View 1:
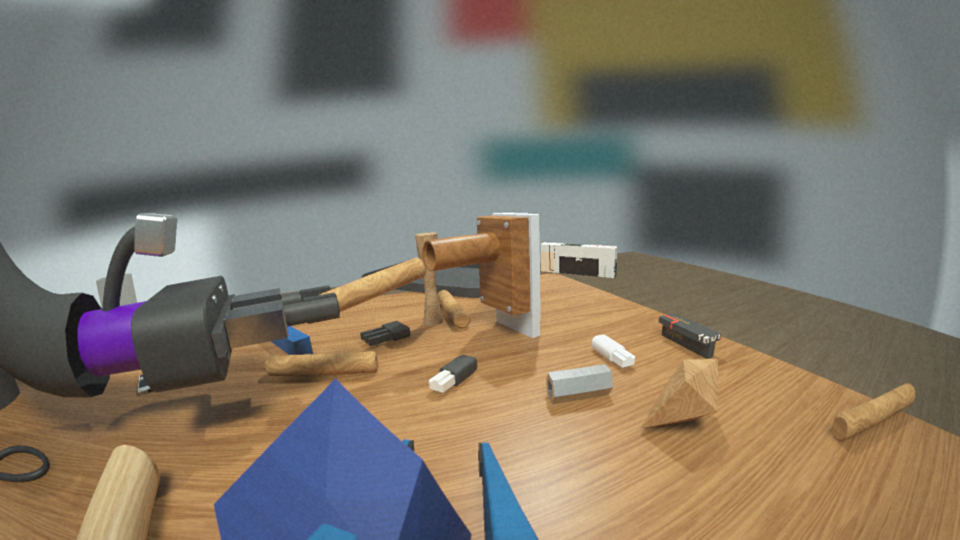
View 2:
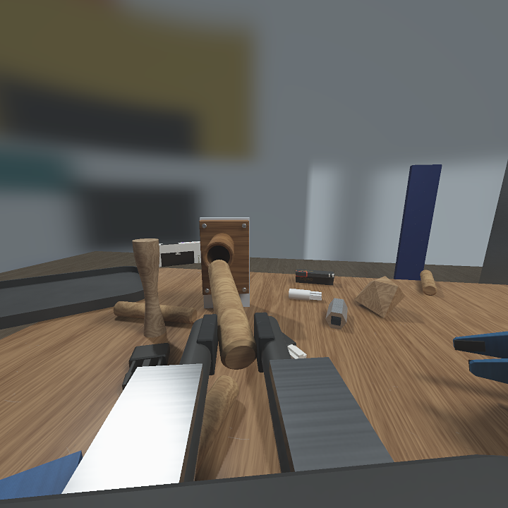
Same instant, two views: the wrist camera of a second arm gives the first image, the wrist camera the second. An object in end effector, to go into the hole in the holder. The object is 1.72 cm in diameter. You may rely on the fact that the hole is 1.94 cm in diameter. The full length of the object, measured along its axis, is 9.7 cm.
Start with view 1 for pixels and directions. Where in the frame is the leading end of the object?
[421, 266]

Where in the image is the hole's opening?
[429, 255]

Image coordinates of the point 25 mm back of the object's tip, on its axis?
[395, 277]

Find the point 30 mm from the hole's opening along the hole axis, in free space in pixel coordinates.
[394, 261]

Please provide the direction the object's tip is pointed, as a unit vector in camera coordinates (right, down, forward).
[0.73, -0.32, 0.61]

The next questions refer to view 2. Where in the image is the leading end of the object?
[218, 268]

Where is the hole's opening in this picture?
[218, 257]

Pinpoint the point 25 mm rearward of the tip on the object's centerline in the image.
[222, 282]

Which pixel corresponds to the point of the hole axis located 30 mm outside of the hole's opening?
[215, 266]

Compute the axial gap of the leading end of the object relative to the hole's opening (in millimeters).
8.1

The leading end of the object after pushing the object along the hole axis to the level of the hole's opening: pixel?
[219, 266]

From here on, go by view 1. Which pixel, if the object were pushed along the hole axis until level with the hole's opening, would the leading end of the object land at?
[429, 265]

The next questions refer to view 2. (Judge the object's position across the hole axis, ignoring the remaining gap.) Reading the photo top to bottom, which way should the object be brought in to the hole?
Toward the top

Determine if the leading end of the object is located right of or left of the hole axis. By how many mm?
0.3 mm right

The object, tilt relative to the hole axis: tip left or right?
left

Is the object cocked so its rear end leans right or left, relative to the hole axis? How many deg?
9° right

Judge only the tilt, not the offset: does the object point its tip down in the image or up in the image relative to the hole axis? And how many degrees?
9° up

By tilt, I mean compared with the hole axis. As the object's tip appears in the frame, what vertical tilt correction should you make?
Tip tilted down

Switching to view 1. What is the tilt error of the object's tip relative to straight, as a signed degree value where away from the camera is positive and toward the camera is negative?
+7°

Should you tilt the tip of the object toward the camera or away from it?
toward
